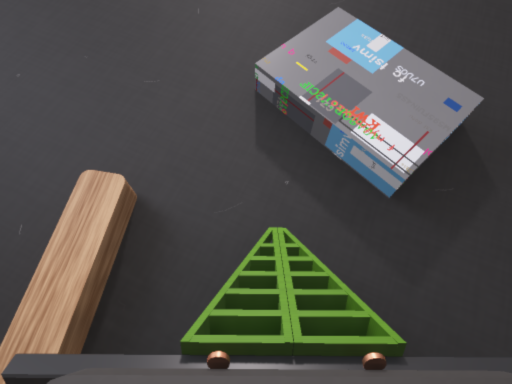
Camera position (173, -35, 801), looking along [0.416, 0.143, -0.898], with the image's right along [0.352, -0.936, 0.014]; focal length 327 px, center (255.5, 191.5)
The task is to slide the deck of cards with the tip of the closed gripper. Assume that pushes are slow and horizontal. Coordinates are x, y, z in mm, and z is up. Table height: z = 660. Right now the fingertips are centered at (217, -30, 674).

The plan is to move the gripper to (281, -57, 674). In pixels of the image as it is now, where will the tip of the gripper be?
(375, 132)

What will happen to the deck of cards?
It slides, and turns counterclockwise by about 10° (seen from above).

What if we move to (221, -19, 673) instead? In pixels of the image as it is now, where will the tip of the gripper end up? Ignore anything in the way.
(255, 216)

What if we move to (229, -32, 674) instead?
(291, 209)

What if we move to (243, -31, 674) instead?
(298, 181)
